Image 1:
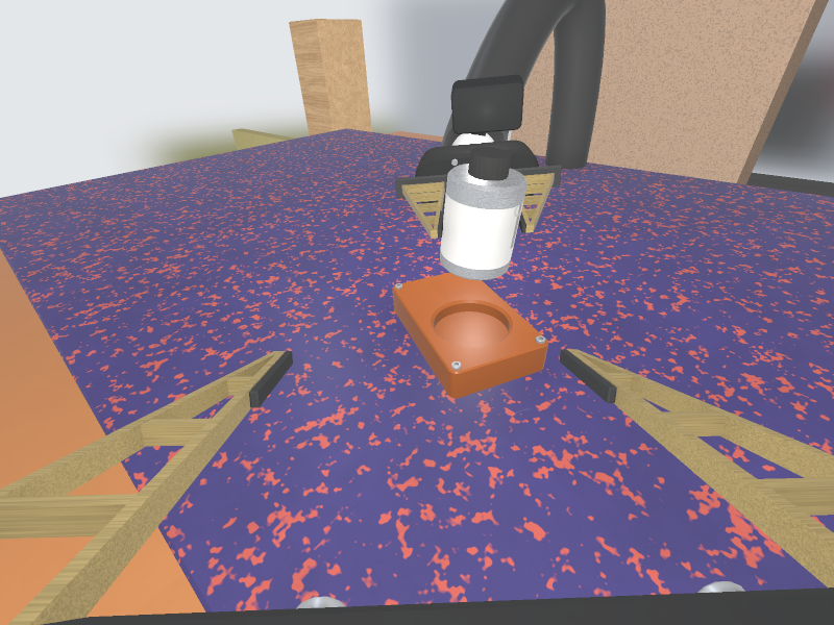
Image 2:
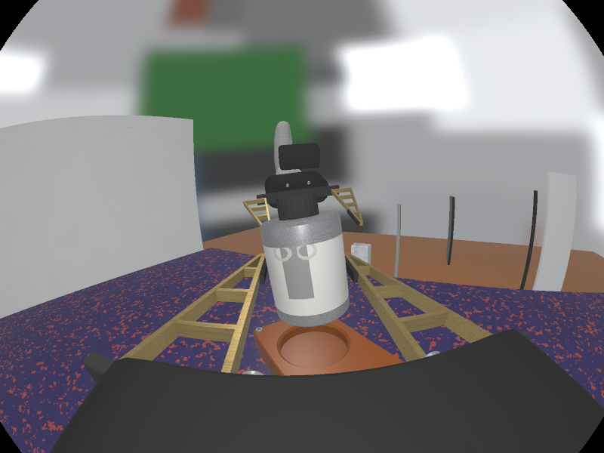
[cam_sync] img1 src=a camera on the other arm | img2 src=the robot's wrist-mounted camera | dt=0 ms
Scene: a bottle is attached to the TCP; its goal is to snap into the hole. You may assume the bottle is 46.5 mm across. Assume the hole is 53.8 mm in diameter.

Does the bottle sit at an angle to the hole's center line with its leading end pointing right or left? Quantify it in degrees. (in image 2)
5° right
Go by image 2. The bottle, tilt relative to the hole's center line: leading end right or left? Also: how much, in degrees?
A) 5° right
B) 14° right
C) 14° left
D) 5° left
A
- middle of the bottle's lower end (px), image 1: (473, 263)
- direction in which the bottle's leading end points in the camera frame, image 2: [0.15, 0.97, 0.18]
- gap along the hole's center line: 39 mm
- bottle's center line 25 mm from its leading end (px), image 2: (307, 272)
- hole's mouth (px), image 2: (313, 342)
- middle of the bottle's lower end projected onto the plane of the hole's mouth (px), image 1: (471, 311)
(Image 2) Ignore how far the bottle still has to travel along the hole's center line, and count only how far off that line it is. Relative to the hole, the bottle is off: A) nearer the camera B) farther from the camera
A
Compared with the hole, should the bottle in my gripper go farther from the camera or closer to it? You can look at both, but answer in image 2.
It should go farther from the camera.
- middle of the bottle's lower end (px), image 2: (313, 308)
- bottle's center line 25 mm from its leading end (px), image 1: (479, 229)
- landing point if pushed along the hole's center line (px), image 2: (315, 352)
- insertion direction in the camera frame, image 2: [0.06, 0.97, 0.21]
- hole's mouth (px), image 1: (471, 321)
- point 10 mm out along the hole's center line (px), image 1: (472, 309)
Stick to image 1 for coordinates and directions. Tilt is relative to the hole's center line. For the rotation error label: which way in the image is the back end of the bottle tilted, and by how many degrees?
Right, 5°
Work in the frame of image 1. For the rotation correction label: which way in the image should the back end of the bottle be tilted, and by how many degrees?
Left, 5°
